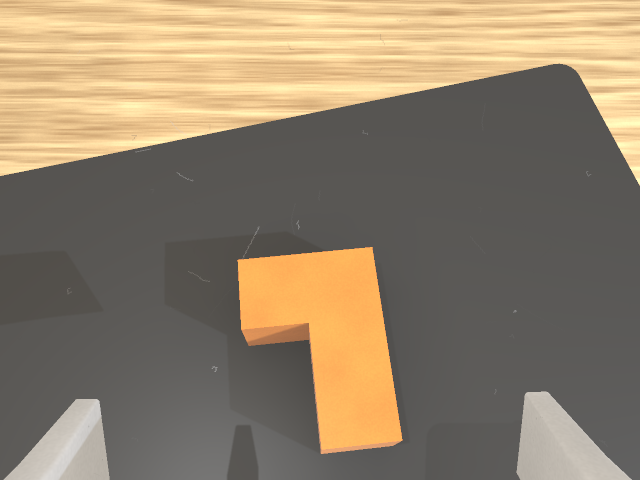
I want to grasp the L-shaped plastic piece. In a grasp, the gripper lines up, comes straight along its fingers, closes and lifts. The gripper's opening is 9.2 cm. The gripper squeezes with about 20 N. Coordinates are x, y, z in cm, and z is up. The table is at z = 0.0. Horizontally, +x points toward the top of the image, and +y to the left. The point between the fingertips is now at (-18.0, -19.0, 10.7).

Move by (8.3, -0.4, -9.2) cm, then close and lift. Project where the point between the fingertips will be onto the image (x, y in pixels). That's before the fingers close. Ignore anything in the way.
(323, 250)

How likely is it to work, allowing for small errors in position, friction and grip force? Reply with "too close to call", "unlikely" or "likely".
likely

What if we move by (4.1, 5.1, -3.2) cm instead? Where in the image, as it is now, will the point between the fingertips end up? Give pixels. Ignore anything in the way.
(145, 304)

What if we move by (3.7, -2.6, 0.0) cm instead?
(419, 279)

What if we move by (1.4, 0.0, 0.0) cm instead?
(314, 372)

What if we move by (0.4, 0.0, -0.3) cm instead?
(313, 421)

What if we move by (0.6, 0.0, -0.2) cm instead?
(313, 410)
